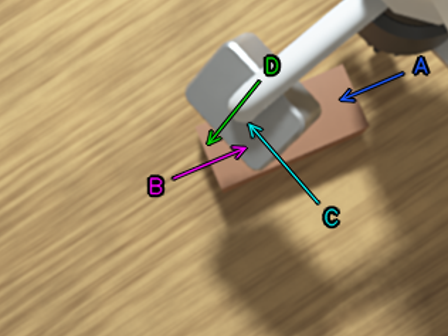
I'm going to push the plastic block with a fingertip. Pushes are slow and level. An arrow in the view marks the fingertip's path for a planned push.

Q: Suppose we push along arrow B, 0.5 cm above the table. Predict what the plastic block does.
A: It slides along with almost no turn.
